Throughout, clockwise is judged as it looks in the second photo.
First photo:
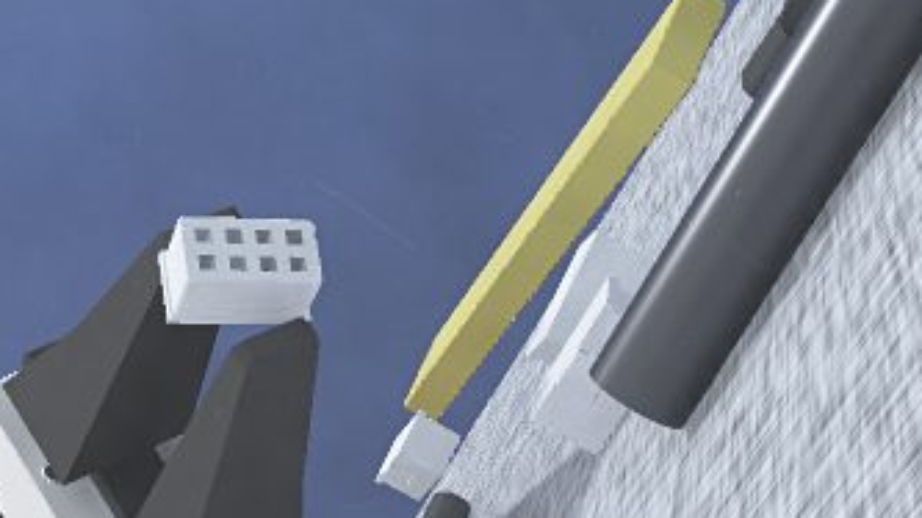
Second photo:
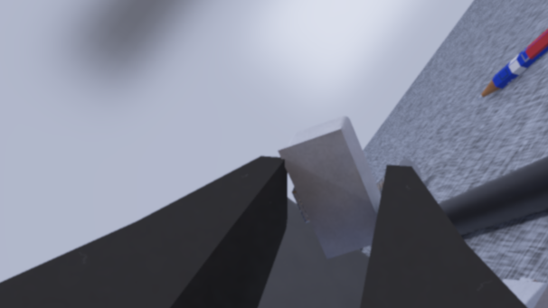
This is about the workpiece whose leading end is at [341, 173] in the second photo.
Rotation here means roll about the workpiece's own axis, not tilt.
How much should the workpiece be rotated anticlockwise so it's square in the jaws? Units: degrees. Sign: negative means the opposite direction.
-24
